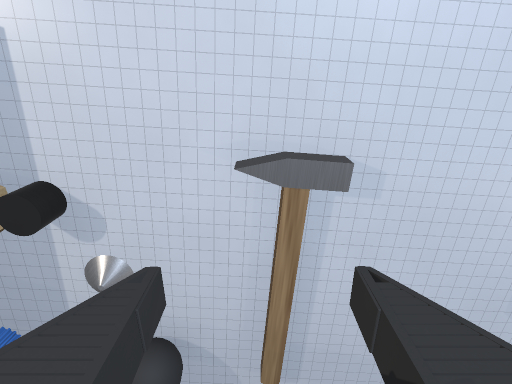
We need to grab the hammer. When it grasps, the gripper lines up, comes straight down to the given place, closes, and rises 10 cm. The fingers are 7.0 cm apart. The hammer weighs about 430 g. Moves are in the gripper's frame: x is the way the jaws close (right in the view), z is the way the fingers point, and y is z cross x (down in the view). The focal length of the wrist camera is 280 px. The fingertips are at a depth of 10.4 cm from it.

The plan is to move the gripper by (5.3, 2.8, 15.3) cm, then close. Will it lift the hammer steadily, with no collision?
Yes

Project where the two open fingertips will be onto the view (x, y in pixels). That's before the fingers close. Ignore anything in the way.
(276, 198) and (352, 198)
